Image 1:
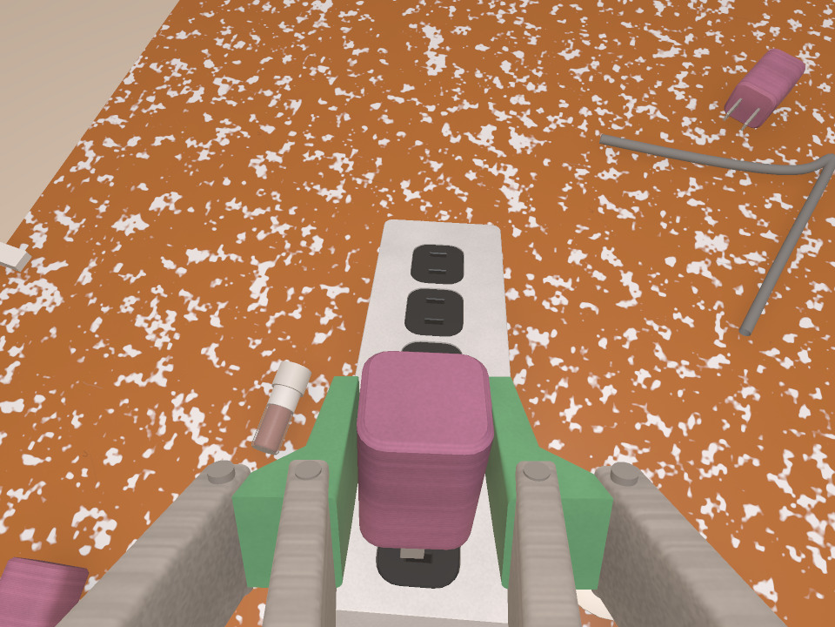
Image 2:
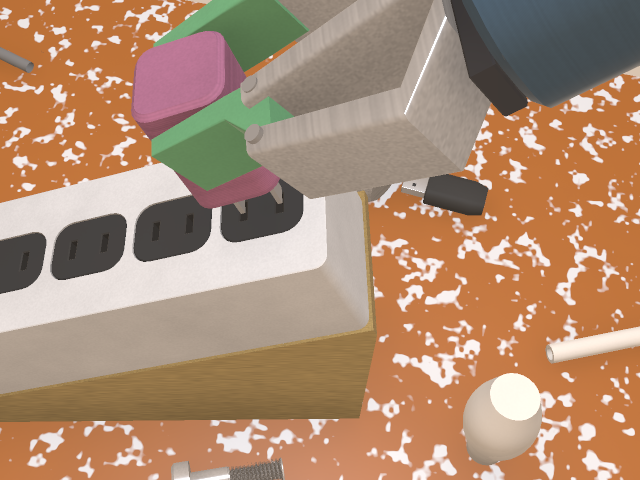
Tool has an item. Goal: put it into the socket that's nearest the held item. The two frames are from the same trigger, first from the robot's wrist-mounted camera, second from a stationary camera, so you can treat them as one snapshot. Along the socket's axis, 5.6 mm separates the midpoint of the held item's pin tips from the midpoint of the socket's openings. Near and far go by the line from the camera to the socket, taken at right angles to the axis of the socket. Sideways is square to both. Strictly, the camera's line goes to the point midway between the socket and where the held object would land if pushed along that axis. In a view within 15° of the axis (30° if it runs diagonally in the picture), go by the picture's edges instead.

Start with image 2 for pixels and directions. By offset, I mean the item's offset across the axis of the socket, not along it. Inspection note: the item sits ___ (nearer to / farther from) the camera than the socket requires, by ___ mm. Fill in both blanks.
Nearer to, 3.1 mm
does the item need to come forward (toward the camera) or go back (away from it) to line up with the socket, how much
back, 3.1 mm
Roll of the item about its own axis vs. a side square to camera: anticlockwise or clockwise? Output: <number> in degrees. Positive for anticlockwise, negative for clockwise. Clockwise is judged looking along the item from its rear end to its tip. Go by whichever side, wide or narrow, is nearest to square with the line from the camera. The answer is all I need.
-24
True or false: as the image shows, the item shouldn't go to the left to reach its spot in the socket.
False
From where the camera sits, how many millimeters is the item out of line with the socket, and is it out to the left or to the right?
1.2 mm, to the right
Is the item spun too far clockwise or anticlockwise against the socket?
anticlockwise
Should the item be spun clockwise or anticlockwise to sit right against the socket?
clockwise
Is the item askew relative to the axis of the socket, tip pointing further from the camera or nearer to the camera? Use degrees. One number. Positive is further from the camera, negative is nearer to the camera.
-1
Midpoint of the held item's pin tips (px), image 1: [412, 533]
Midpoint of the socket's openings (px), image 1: [419, 535]
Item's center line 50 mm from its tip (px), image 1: [422, 425]
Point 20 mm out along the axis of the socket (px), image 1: [421, 498]
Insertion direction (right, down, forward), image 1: [-0.02, 0.74, 0.67]
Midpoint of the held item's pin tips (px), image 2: [261, 201]
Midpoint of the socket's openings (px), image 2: [261, 206]
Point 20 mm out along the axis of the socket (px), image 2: [236, 172]
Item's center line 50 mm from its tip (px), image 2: [193, 99]
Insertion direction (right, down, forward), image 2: [0.33, 0.50, 0.80]
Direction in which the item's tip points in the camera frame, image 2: [0.32, 0.53, 0.79]
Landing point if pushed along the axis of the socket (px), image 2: [268, 210]
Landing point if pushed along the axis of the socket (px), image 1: [411, 543]
